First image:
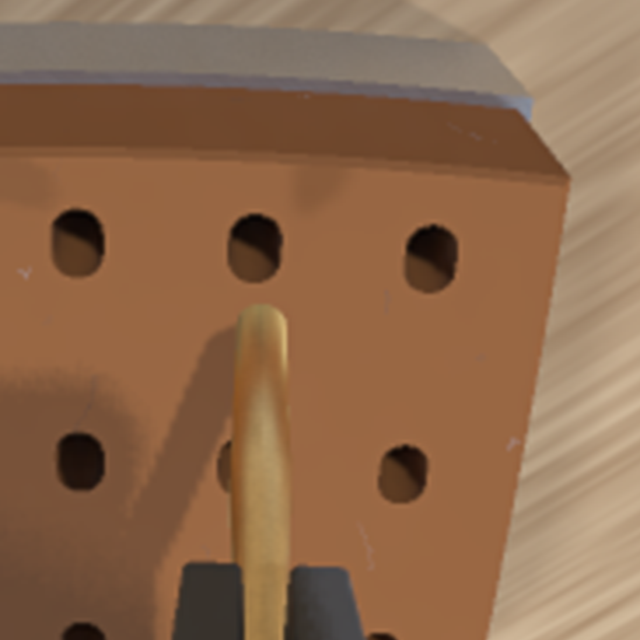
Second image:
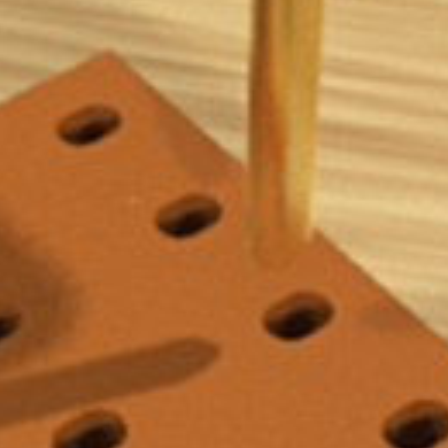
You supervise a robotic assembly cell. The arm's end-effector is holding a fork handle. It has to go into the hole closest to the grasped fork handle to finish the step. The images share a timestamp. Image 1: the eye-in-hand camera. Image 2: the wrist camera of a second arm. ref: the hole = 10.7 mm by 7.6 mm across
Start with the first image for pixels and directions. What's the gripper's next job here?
Turn the fork handle 2° clockwise, as seen from its tail end. Shift the fork handle 5.2 mm toward the camera. Then push it straight in.
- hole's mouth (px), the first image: (255, 248)
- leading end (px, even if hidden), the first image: (261, 325)
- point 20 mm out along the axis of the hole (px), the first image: (258, 302)
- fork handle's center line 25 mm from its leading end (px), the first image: (260, 411)
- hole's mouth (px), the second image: (297, 315)
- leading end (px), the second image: (277, 257)
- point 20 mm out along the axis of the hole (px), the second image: (305, 213)
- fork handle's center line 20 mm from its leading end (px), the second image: (282, 143)
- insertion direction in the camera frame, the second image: [0.02, 0.69, 0.72]
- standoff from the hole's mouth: 15.4 mm
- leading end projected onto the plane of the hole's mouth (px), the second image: (272, 335)
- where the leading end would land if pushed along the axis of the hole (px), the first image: (258, 282)

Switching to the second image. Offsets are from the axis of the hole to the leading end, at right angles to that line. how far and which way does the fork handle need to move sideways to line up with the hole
3.3 mm right
